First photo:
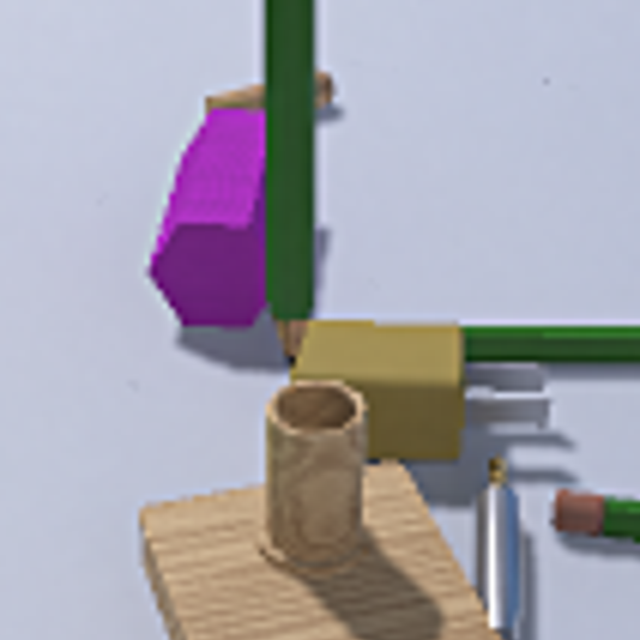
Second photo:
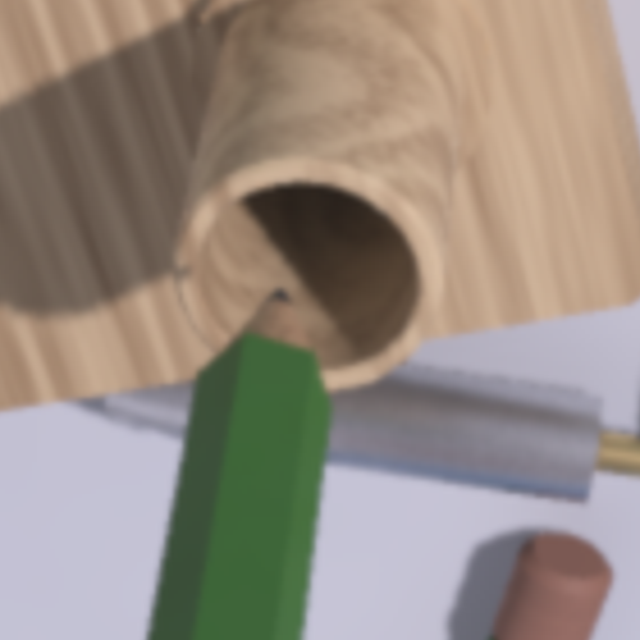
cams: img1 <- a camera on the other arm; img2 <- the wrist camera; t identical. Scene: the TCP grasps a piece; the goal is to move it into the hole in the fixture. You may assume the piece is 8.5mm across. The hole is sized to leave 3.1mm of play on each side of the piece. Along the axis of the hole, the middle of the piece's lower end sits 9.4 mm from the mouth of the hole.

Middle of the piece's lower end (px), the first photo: [291, 366]
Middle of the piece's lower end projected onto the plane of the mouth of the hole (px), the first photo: [291, 410]

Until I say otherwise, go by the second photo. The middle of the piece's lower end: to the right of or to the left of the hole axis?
Left

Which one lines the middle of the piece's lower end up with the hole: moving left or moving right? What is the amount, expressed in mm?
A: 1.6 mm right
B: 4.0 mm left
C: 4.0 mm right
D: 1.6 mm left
A
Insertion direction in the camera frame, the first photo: [-0.01, 0.75, 0.66]
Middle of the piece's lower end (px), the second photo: [280, 294]
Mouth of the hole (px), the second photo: [307, 280]
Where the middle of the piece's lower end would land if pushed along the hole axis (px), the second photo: [293, 220]
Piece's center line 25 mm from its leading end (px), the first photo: [290, 238]
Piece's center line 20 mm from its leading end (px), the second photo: [252, 466]
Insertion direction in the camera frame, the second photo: [-0.03, -0.62, 0.78]
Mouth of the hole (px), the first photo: [316, 407]

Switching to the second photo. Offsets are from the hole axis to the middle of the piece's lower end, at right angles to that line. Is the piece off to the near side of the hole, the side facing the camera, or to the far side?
near

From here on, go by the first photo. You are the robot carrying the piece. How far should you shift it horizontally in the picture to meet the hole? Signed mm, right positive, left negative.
+4.4 mm
